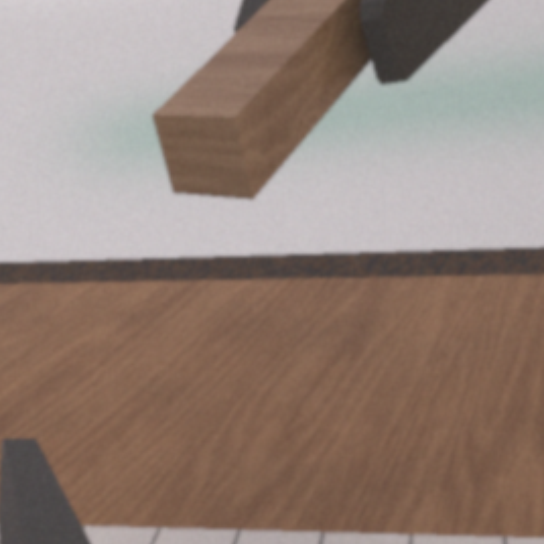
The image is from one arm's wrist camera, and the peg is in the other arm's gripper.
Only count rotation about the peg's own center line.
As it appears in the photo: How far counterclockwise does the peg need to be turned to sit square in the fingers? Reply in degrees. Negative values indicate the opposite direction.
5
